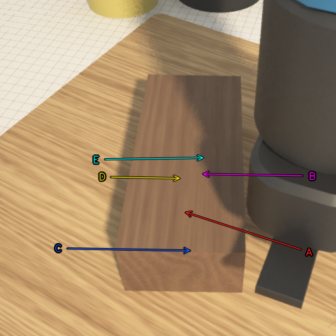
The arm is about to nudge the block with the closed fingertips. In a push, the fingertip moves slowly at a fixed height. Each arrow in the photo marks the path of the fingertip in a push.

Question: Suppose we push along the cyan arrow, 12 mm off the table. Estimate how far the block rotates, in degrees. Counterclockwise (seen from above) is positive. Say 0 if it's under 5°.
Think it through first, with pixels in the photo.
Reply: The push goes from (105, 159) to (202, 157).
In the photo, it goes mostly right.
The center of mass is at (189, 170). Projected to the push's height, it's at (189, 179).
The push's line passes above the center of mass.
Pushing right, above the center of mass, turns it clockwise.
Answer: -25
